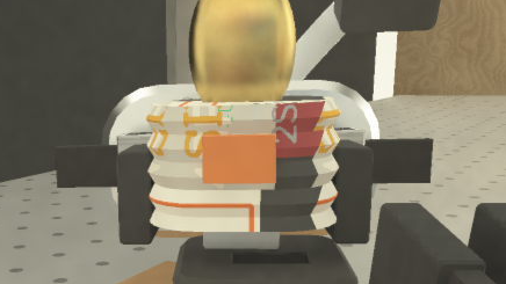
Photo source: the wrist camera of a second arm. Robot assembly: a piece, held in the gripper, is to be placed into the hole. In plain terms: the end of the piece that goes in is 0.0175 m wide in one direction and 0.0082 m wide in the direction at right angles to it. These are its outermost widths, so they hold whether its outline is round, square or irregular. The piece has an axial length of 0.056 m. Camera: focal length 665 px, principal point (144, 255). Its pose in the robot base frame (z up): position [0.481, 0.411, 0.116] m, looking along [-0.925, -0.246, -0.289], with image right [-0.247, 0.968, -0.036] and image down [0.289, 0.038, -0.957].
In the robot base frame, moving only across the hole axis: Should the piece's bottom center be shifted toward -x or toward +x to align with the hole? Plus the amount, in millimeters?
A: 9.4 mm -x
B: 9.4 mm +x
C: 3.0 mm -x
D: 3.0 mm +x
C

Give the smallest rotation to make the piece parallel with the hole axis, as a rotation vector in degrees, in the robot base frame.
[0, 0, 0]

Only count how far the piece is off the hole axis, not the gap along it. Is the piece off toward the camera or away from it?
toward

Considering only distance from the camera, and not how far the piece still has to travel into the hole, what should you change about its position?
Move it farther from the camera

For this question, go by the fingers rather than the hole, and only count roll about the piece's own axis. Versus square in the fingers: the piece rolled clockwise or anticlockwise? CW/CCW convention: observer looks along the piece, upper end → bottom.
clockwise

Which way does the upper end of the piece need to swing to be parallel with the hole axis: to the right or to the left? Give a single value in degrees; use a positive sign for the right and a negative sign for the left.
0

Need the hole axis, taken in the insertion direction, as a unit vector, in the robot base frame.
[0.00, 0.00, -1.00]

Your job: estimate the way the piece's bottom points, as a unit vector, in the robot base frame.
[0.01, 0.01, -1.00]

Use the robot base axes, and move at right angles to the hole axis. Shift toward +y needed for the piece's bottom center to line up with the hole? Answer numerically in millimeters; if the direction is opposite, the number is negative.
6.6
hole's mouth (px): (270, 257)
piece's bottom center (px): (241, 244)
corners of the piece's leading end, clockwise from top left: (207, 239), (276, 240), (277, 249), (205, 248)
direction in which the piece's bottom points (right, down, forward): [0.04, 0.96, 0.28]
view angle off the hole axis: 73 degrees
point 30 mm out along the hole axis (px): (272, 132)
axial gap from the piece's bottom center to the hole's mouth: 4.0 mm
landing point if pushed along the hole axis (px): (241, 260)
